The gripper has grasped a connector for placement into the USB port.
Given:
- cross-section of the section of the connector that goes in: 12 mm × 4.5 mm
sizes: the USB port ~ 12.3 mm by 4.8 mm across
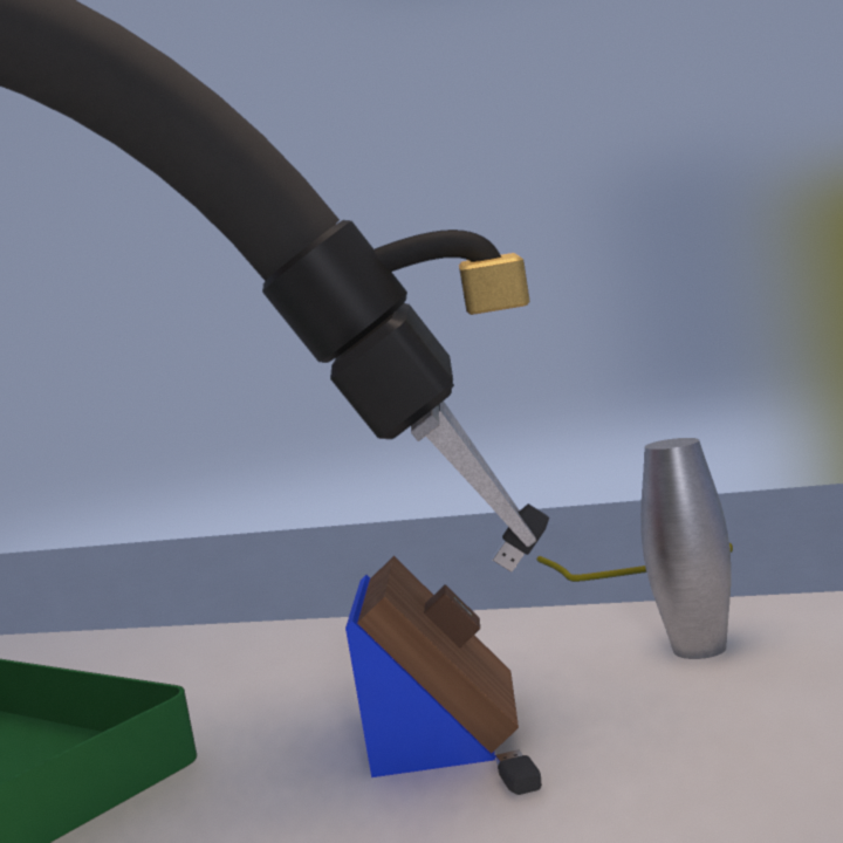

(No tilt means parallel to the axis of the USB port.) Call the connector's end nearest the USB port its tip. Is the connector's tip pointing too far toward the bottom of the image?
Yes

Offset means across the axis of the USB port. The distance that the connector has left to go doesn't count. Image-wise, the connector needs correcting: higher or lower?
Lower

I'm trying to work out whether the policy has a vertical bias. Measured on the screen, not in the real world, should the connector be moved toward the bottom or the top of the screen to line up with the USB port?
Bottom

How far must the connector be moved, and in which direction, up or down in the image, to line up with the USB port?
1.3 mm down
